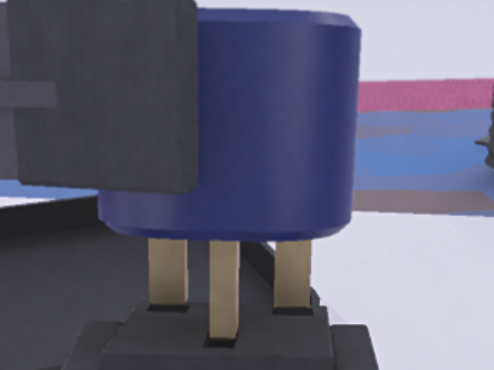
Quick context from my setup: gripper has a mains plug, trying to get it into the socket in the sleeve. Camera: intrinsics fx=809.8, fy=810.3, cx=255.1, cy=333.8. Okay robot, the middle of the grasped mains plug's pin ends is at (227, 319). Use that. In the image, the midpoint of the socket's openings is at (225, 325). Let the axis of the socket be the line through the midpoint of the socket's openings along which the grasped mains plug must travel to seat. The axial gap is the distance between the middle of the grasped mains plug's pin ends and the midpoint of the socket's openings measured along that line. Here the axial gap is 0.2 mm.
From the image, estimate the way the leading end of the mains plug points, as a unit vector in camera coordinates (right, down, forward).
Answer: [-0.02, 0.95, 0.30]

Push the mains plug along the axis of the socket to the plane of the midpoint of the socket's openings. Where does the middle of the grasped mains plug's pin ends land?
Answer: (227, 320)

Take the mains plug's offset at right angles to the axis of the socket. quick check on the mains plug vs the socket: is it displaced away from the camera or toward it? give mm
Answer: away from the camera, 2.8 mm

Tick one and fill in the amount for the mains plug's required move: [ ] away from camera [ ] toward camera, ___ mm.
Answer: Toward camera, 2.8 mm
